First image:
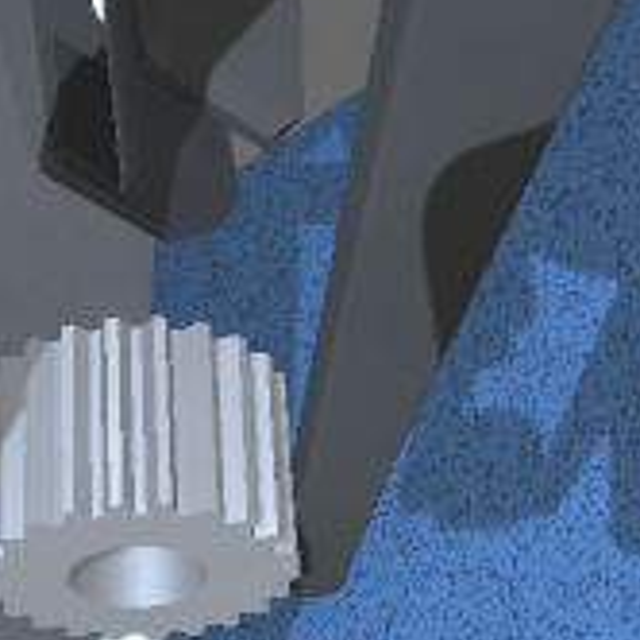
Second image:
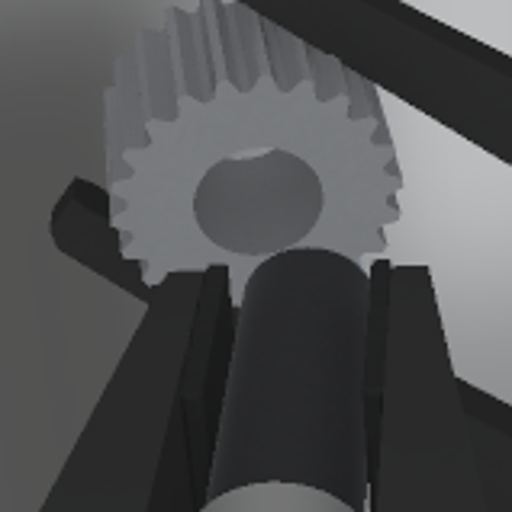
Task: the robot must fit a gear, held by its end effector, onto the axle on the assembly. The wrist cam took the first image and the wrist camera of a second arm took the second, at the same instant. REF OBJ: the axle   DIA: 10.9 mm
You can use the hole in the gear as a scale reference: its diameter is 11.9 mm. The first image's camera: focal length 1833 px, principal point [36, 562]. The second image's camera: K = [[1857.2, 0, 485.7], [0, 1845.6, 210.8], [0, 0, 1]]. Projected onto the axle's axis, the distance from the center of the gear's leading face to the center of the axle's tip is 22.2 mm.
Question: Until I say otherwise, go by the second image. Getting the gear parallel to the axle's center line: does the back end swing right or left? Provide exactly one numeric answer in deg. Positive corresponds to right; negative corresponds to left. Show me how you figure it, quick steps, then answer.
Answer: Leading end at [259, 202]
10 mm back along its center line: [248, 145]
If it were straight, that would be at [268, 151]
The difference has a component of 20.7 px left
At about 10.49 px/mm, that's 20.7 / 10.49 = 2.0 mm
Its back end leans asin(2.0 / 10) = 12° that way, so its leading end points right
=> 12
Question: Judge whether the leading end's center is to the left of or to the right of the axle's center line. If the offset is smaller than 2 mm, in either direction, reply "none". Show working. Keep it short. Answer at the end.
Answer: Leading end at [259, 202], axle at [310, 304]
Gap along the axis ≈ 22.2 mm
Pushed straight on, it lands at [234, 336]
Its miss has a component of 70.1 px left
Scale that way ≈ 12.44 px/mm
Offset = 70.1 / 12.44 = 5.6 mm
=> left
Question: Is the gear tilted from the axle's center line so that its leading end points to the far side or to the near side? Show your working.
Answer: Leading end at [259, 202]
10 mm back along its center line: [248, 145]
If it were straight, that would be at [268, 151]
The difference has a component of 4.2 px to the near side
At about 9.11 px/mm, that's 4.2 / 9.11 = 0.5 mm
Its back end leans asin(0.5 / 10) = 3° that way, so its leading end points to the far side
=> far side
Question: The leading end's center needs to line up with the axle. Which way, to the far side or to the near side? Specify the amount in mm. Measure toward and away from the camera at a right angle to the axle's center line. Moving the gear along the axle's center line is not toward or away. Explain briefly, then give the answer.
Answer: The second image: leading end at [259, 202], axle at [310, 304]
The first image: leading end at [133, 401], axle at [181, 196]
Let g be the gap along the axis, d the offset away from the second image's camera, and s the offset to the right in the second image
s ≈ -5.6 mm
In the second image it looks 8.8 mm out along the axis: 0.54 g - 0.84 d - 0.03 s = 8.8
In the first image it looks -6.6 mm across the axis (right is positive): -0.81 d + 0.58 s = -6.6
Solving: g = 22.4 mm, d = 4.1 mm
=> 4.1 mm to the near side
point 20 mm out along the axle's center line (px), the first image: [203, 354]
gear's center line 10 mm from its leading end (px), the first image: [135, 503]
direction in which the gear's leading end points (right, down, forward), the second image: [0.20, 0.55, -0.81]
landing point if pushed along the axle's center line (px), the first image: [115, 224]
